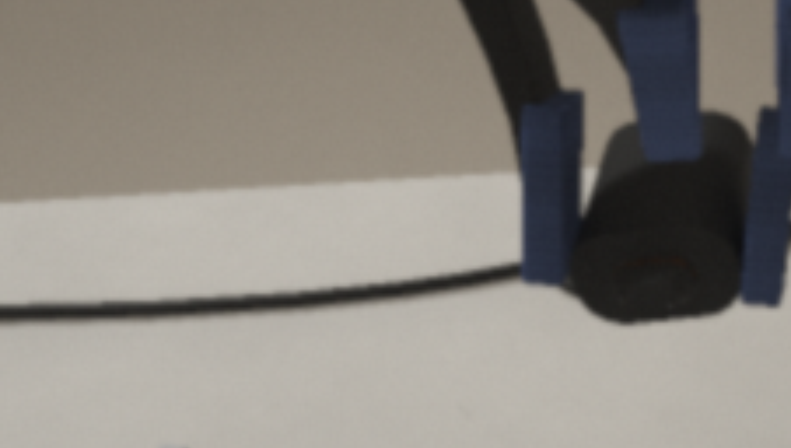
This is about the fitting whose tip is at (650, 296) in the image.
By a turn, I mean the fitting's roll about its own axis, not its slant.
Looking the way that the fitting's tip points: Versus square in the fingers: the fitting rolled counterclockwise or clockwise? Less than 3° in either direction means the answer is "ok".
clockwise
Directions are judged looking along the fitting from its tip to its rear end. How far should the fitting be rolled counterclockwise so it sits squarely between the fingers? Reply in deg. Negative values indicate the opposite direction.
-14.9
